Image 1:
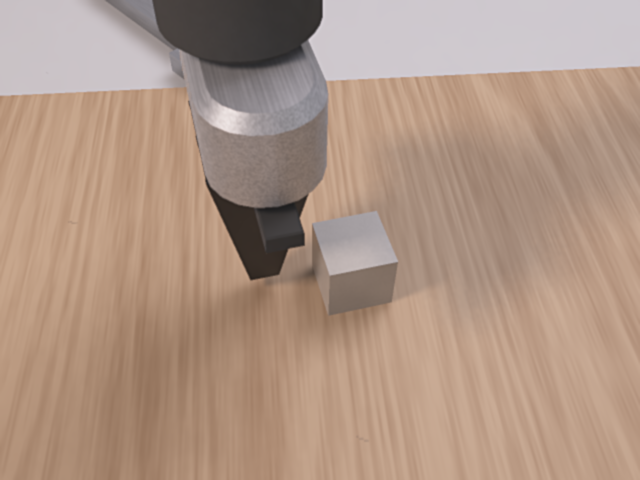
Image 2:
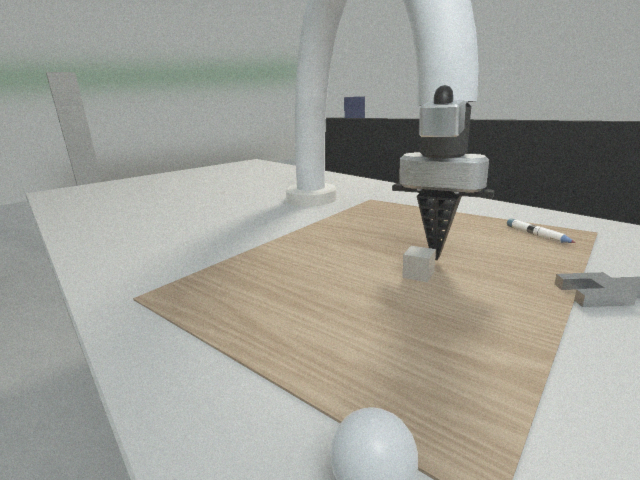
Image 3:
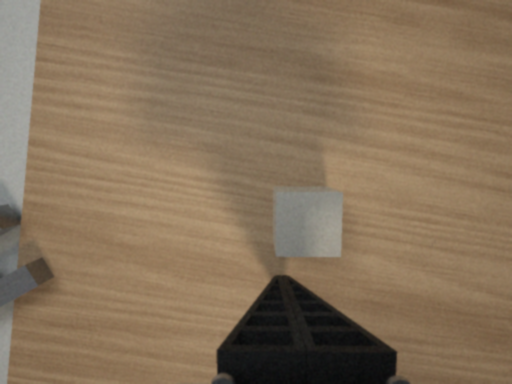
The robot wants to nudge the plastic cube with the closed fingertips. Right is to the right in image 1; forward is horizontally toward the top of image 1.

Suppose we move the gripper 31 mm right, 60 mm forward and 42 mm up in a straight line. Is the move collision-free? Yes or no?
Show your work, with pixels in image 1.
Path of the gripper's tip: (263, 271) to (345, 82)
Height above the table: 7 mm to 49 mm
Nothing is in the way.
Answer: Yes
